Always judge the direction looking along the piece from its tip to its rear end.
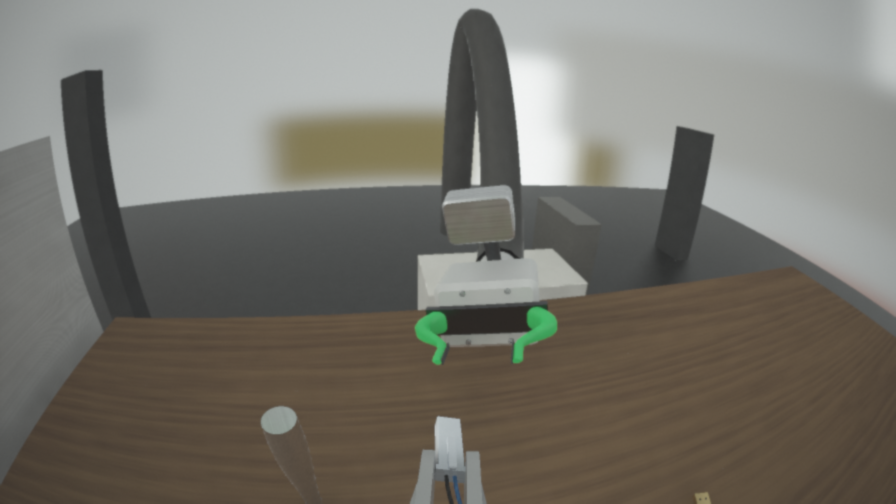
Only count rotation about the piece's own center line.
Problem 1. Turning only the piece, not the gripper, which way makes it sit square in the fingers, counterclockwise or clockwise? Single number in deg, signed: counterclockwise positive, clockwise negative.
-10
